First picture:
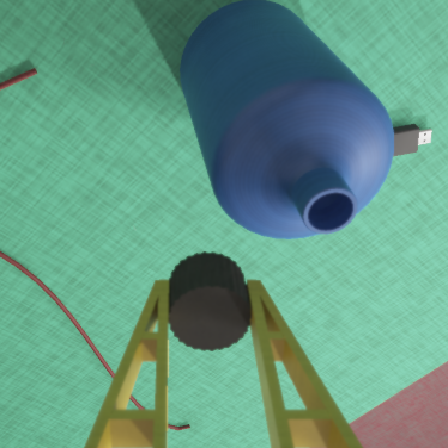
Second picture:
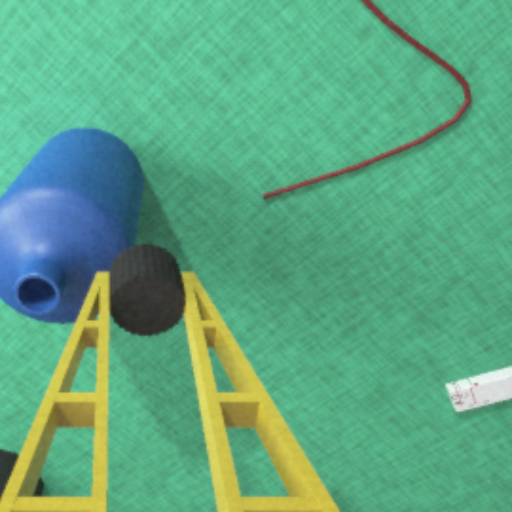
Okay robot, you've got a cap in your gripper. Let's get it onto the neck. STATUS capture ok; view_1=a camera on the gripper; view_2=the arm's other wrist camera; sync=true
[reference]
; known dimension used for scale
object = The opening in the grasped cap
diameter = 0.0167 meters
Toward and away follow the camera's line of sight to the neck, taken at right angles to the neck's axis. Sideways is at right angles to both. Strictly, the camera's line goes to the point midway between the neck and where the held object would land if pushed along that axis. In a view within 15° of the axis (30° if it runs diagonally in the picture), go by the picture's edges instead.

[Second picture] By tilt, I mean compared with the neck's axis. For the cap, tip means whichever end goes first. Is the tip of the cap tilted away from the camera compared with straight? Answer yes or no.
no
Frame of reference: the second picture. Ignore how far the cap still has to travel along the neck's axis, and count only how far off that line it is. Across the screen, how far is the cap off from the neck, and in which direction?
31 mm to the right
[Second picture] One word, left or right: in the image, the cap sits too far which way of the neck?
right
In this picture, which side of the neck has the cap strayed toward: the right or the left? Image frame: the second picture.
It has strayed toward the right.
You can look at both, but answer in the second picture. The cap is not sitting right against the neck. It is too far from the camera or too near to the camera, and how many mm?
Too near to the camera, by 24 mm.
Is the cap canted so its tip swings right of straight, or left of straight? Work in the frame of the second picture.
Left
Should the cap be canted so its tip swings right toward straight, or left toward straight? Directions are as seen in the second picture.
Right
